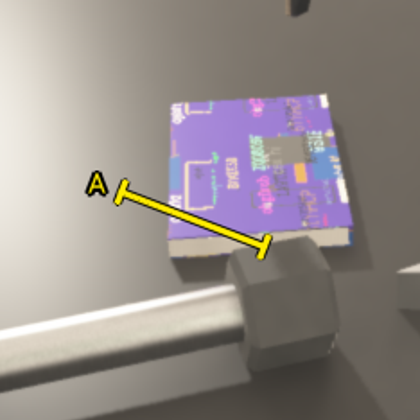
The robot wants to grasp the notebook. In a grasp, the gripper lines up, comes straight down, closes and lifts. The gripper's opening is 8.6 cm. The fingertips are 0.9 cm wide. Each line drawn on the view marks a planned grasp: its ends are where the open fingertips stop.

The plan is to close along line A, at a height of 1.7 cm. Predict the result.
The fingers miss it, and close on air.
